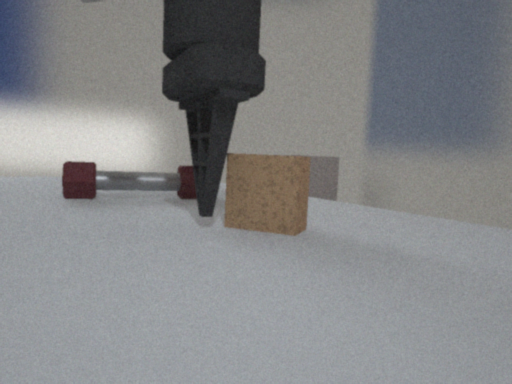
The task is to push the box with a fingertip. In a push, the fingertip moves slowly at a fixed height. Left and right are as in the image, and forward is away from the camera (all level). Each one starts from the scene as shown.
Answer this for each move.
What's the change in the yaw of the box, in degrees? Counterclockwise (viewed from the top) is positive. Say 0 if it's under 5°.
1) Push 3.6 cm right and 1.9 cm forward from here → -21
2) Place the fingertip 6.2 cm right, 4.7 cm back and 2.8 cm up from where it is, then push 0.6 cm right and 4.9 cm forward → 31
